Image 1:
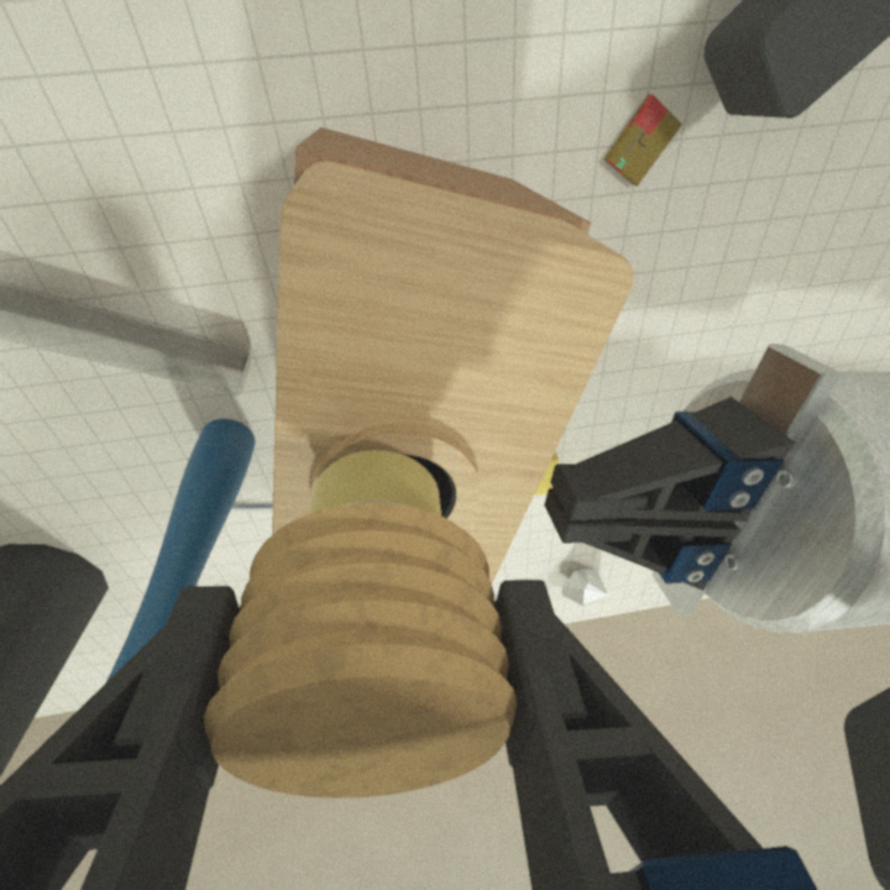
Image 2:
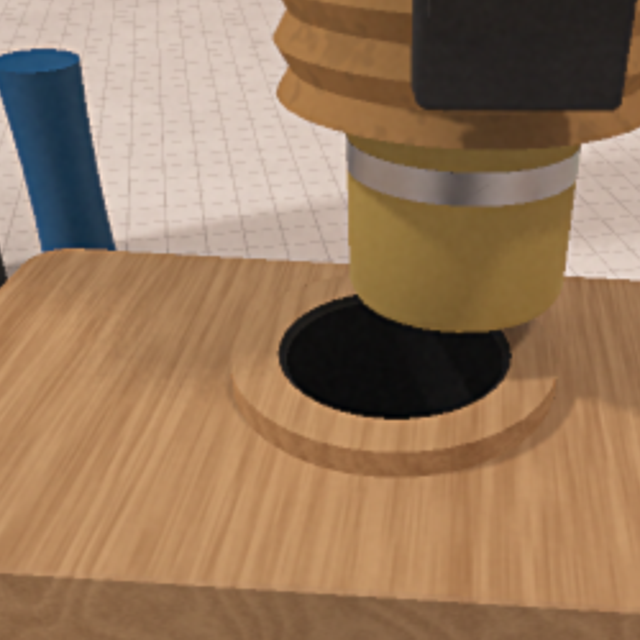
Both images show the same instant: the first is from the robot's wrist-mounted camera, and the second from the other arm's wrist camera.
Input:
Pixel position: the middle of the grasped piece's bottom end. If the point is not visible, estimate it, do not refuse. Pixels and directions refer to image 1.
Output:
[377, 496]
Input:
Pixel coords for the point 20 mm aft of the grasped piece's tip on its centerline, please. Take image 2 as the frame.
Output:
[463, 130]
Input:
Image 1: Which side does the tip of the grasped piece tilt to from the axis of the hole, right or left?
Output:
right
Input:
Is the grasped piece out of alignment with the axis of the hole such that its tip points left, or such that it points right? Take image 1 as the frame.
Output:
right
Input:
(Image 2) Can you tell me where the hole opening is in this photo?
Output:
[395, 348]
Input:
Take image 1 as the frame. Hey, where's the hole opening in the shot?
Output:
[397, 501]
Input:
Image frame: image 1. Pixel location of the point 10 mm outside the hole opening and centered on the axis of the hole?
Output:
[400, 531]
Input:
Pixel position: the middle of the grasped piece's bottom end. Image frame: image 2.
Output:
[455, 283]
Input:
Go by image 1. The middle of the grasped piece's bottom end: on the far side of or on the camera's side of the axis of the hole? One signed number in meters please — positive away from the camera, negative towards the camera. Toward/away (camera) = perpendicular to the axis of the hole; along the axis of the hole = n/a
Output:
-0.009
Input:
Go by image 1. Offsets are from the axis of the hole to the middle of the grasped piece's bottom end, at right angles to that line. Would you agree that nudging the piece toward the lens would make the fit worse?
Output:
Yes
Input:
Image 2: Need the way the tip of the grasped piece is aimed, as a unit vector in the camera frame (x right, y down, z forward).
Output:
[-0.03, 0.83, 0.56]
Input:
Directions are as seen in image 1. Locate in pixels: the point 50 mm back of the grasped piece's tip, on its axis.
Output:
[366, 743]
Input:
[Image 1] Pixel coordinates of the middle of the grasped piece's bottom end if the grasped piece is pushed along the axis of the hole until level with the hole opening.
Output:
[376, 477]
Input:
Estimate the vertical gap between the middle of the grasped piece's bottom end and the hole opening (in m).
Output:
0.007 m
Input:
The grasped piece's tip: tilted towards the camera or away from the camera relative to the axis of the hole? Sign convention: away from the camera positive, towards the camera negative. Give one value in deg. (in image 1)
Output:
0
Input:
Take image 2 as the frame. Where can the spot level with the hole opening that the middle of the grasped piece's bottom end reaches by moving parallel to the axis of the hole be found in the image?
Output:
[453, 326]
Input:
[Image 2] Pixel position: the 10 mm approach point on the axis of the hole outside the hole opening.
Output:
[396, 280]
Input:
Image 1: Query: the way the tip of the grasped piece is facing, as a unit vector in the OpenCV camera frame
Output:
[-0.09, -0.60, 0.79]
